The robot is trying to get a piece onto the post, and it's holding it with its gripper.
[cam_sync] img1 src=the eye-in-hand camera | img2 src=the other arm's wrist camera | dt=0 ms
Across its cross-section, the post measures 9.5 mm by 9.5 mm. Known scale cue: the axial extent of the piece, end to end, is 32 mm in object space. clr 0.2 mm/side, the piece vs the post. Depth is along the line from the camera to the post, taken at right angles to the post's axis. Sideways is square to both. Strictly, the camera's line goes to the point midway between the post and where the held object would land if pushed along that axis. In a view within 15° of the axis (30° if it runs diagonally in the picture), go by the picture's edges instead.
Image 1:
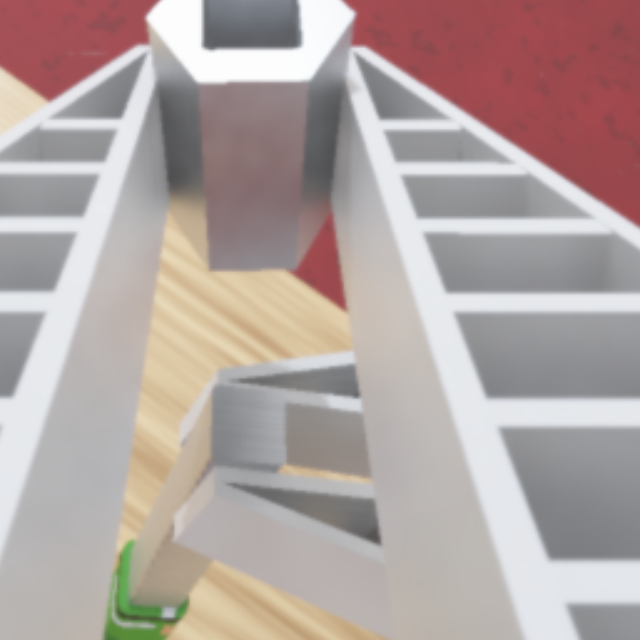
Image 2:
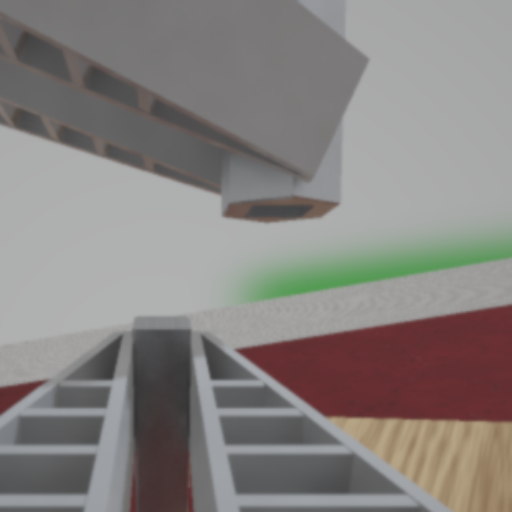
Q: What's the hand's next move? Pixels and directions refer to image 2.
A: Tilt the piece's back end 14 deg toward the camera, pivoting on its leading end. Shift the piece 18.7 mm left and 6.1 mm toward the camera. Then push it straight on.
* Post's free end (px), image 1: (248, 424)
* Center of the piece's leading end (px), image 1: (250, 212)
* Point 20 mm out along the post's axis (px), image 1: (294, 347)
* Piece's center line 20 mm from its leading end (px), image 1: (250, 100)
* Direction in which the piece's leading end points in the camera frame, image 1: [0.00, 0.67, 0.75]
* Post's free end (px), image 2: (161, 322)
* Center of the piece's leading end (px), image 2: (278, 211)
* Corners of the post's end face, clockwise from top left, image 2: (134, 316), (189, 316), (191, 329), (132, 329)
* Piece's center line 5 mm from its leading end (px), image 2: (278, 180)
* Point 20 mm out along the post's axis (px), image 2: (161, 197)
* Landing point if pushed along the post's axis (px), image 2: (271, 316)
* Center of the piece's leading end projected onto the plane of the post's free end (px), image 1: (218, 286)
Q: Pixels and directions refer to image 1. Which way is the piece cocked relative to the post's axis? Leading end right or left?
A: Right
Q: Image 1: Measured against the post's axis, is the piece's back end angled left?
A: Yes
